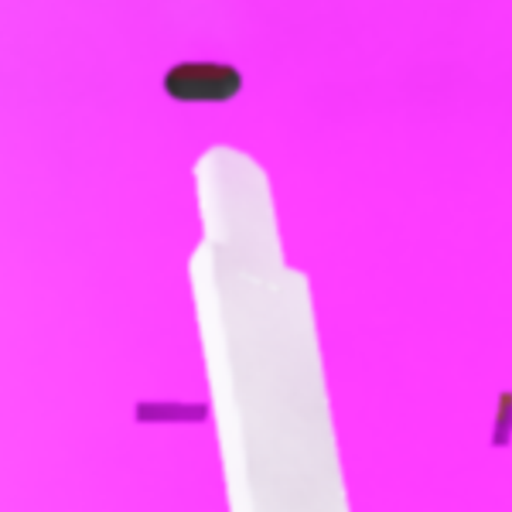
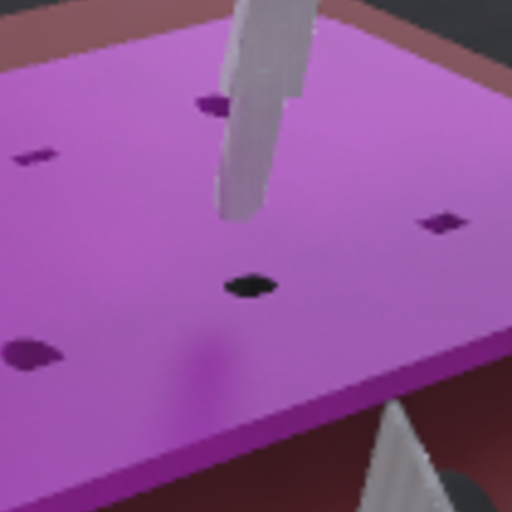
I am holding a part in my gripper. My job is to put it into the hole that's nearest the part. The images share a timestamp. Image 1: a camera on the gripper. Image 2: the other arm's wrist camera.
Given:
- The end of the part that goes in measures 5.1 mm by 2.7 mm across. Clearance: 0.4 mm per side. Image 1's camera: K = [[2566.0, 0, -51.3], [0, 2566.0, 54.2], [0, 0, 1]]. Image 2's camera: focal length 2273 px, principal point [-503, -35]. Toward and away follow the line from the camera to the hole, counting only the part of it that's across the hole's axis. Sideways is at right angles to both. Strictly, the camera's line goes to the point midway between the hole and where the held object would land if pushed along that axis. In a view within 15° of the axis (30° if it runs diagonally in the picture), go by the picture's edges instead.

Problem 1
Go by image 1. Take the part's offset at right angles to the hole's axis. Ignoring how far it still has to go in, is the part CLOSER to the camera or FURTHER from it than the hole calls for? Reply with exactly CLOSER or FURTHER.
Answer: FURTHER

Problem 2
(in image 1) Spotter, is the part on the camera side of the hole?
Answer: No

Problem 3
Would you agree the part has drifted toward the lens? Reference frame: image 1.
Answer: No

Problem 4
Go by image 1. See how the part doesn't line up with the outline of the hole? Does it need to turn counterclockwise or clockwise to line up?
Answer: counterclockwise

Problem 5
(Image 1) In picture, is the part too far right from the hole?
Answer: Yes

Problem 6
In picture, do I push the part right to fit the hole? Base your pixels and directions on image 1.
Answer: No
